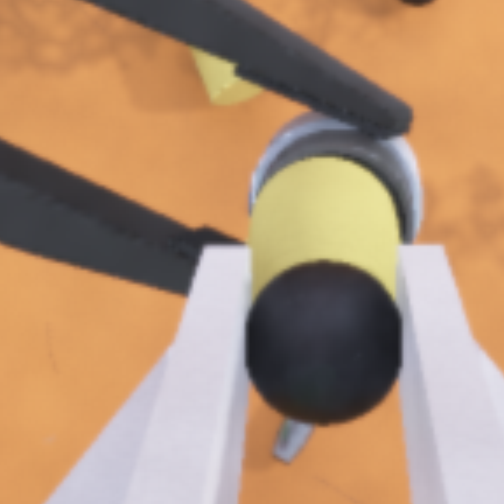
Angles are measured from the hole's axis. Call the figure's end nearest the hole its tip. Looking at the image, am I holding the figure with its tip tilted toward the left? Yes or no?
Yes

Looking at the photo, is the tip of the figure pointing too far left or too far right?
It's pointing too far left.

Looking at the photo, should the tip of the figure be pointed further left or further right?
It should be pointed further right.

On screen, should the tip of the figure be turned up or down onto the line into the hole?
down

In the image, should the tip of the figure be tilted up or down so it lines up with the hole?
down

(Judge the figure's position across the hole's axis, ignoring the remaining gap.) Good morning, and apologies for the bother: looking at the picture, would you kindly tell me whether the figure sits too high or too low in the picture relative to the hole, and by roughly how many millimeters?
Too high, by 2.8 mm
